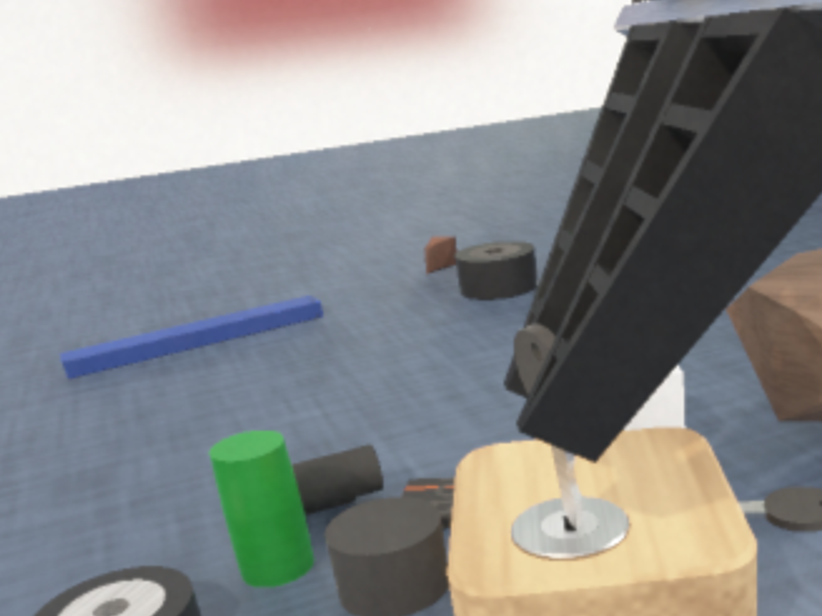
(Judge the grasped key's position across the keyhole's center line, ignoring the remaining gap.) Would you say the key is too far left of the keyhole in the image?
No
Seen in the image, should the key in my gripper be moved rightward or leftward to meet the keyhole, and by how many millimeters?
Leftward, 2 mm
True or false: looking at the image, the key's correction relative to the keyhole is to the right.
False
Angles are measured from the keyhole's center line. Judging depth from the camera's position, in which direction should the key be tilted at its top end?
Away from the camera's position
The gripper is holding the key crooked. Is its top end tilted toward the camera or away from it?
toward
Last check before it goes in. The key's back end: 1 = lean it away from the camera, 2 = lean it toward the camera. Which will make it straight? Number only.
1
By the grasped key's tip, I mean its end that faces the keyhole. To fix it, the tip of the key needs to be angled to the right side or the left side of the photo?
It needs to be angled to the left side.
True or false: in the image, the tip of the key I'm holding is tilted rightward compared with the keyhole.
True
